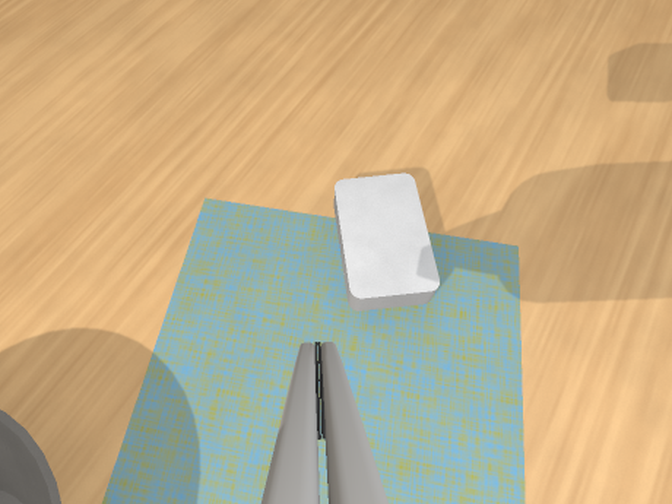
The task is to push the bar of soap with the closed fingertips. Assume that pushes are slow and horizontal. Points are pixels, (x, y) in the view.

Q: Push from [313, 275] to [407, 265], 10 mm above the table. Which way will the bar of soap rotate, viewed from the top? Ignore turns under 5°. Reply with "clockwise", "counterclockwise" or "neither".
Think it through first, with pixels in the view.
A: In the view, it goes mostly right.
The center of mass is at [382, 239].
The push's line passes below the center of mass.
Pushing right, below the center of mass, turns it counterclockwise.
Answer: counterclockwise
